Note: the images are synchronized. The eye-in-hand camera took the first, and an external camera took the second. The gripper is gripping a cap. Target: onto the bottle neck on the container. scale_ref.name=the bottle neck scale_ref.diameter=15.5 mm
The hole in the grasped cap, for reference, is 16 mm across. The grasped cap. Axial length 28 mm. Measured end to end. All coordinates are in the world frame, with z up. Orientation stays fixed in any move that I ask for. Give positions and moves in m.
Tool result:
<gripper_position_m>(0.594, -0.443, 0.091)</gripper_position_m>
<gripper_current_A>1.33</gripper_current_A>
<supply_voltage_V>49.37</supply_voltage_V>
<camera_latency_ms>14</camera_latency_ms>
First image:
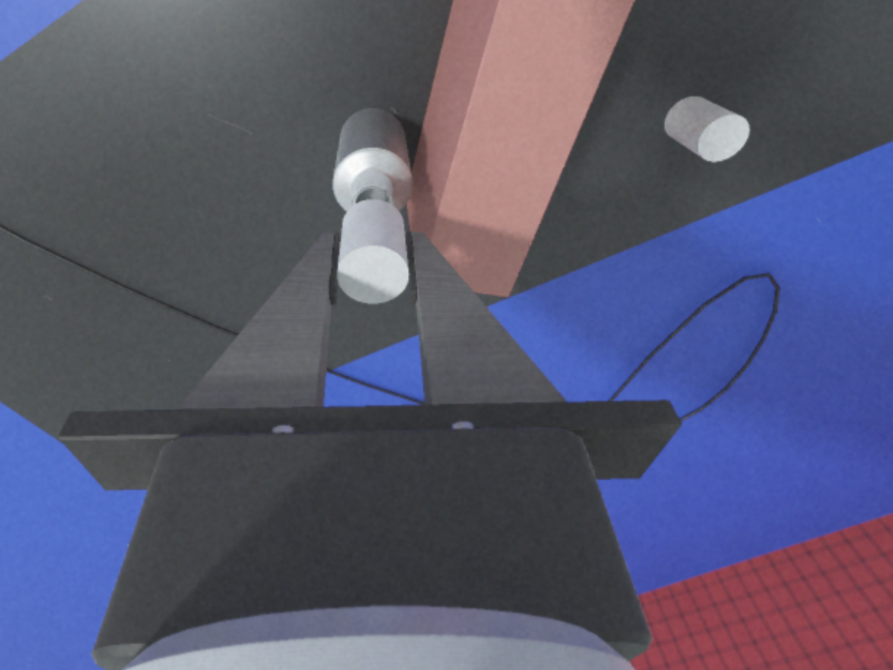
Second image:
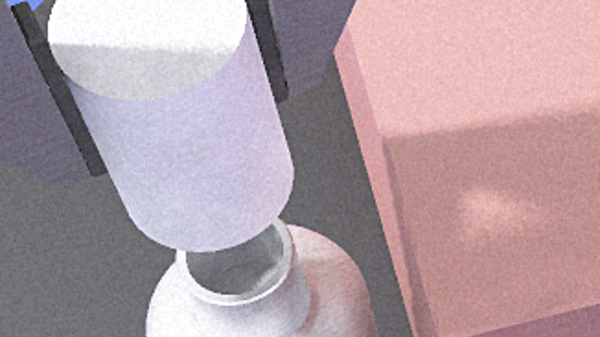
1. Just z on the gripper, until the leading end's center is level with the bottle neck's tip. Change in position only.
(0.000, 0.000, -0.016)
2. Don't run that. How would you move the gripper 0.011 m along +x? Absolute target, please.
(0.605, -0.443, 0.091)
